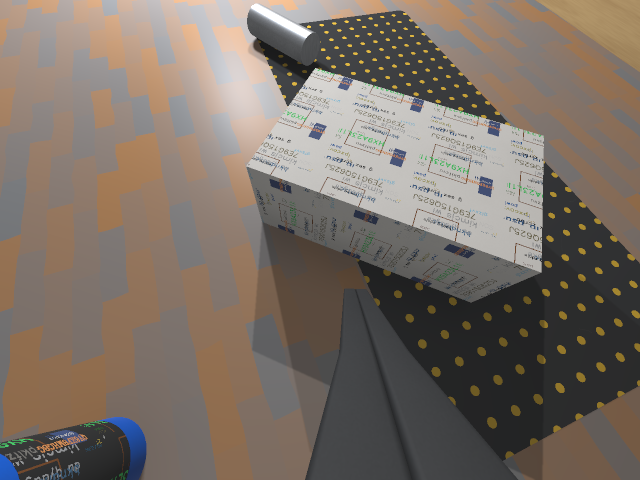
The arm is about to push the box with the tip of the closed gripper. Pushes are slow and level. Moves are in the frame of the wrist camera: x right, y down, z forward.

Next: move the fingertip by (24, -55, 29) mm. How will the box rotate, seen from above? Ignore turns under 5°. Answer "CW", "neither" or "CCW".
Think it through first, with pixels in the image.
The push goes from (354, 292) to (387, 192).
In the image, it goes mostly up.
The center of mass is at (391, 182). Projected to the push's height, it's at (400, 161).
The push's line passes through the center of mass.
Pushing up, through the center of mass, slides it with almost no turn.
Answer: neither

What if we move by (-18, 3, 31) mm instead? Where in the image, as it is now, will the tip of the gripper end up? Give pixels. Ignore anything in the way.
(318, 287)

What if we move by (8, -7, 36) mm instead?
(360, 270)

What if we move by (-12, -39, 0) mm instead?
(330, 214)
